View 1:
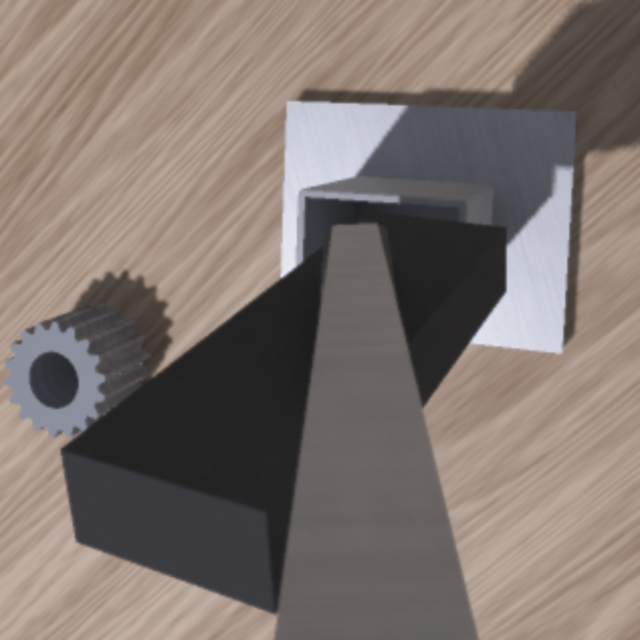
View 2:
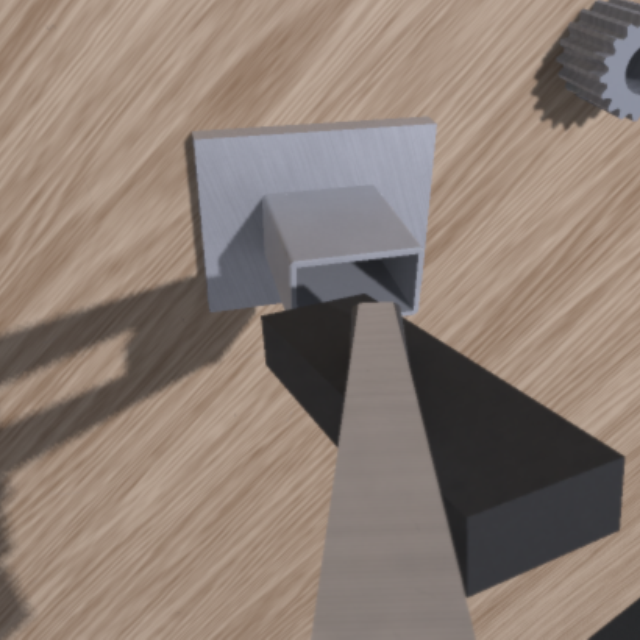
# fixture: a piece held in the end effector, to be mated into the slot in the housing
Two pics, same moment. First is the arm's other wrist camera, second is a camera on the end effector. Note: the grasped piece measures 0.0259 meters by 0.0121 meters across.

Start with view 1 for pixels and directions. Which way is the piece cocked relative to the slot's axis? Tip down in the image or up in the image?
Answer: up
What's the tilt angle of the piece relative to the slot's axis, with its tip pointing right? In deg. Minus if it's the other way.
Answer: 10
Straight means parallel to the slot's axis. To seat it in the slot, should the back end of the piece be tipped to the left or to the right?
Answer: right
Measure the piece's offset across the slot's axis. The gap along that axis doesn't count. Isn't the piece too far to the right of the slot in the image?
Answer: Yes
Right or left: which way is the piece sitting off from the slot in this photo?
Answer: right
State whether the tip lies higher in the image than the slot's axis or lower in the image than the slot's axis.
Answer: higher
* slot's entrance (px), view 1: (378, 245)
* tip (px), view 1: (435, 250)
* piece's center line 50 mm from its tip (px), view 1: (300, 387)
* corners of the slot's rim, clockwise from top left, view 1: (304, 196), (459, 207), (455, 296), (301, 281)
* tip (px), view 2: (316, 328)
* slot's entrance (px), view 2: (357, 290)
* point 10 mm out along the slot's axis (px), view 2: (369, 312)
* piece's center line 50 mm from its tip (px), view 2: (430, 424)
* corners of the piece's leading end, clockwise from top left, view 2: (260, 315), (364, 292), (367, 339), (265, 364)
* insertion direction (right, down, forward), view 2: [-0.27, -0.50, 0.82]
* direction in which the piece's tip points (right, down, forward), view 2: [-0.43, -0.25, 0.87]
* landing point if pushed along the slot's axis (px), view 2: (305, 302)
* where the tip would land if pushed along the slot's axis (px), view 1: (446, 242)
